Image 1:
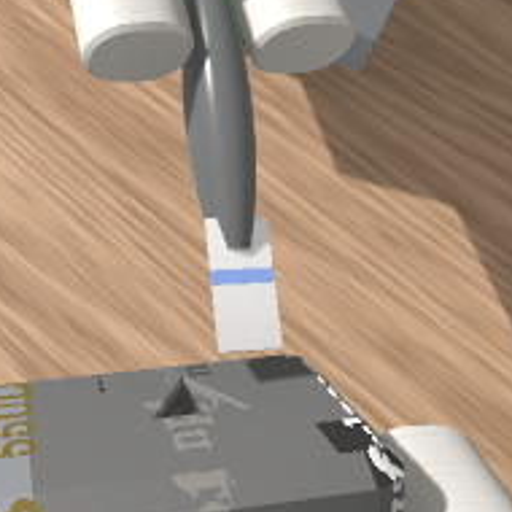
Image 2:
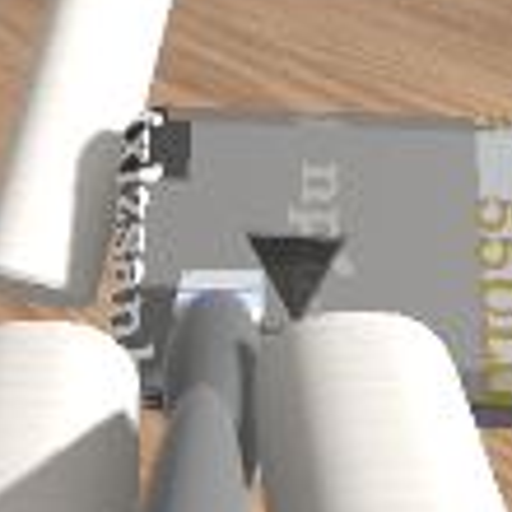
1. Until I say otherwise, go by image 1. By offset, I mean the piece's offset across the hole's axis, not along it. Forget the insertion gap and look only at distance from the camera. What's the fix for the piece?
Move it toward the camera.

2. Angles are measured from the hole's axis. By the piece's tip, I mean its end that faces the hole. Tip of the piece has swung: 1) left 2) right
2

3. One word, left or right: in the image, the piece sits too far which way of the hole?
right

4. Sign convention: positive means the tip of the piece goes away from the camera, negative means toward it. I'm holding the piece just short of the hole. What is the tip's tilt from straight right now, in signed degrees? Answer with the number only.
-25
